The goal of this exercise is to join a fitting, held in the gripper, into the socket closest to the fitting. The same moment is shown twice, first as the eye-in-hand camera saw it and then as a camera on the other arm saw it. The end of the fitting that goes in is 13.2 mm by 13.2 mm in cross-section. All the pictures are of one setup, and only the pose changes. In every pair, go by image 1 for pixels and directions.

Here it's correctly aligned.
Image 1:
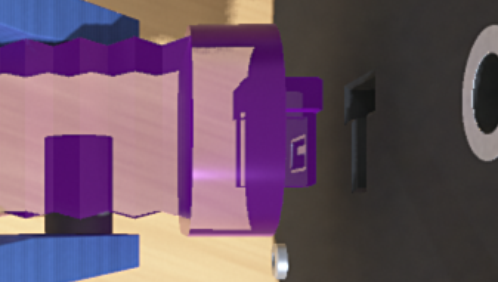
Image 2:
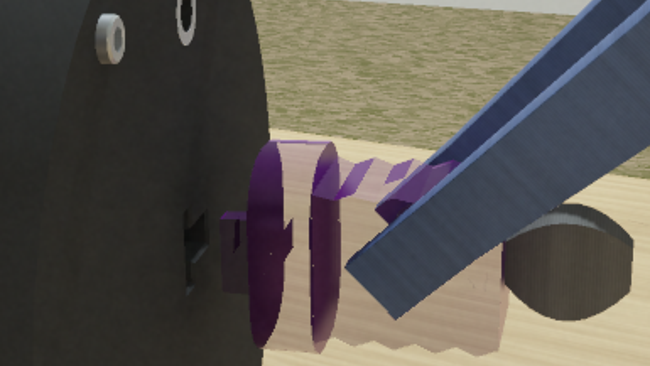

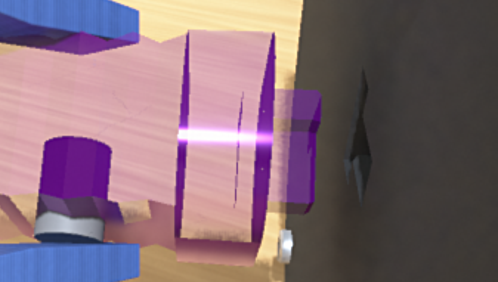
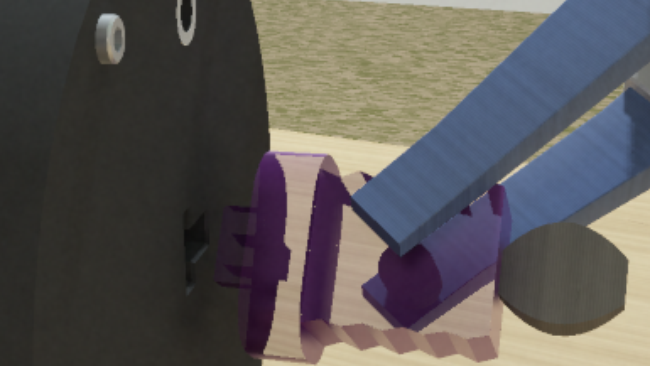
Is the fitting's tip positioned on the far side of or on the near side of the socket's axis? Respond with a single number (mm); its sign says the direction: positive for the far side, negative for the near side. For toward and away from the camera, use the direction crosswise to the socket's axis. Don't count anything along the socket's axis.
1

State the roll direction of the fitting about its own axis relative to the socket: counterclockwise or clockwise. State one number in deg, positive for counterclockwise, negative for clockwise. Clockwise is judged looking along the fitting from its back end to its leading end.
-34.6

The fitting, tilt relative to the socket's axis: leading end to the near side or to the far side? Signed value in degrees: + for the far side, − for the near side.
-1.4
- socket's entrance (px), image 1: (359, 148)
